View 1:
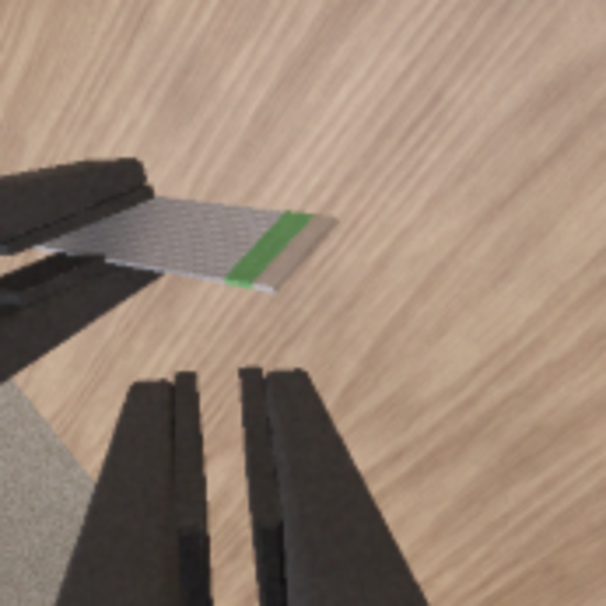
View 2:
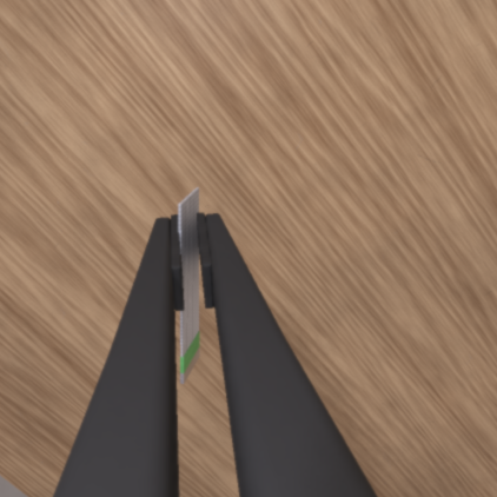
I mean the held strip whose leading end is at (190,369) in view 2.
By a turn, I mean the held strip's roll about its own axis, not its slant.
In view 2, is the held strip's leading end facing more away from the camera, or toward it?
away
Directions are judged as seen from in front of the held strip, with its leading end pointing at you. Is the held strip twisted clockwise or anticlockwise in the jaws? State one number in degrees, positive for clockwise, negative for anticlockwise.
-23
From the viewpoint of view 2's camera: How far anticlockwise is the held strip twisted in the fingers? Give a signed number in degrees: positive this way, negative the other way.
-23
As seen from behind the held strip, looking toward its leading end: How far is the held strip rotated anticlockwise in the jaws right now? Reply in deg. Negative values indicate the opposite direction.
-23
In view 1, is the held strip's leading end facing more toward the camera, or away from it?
toward
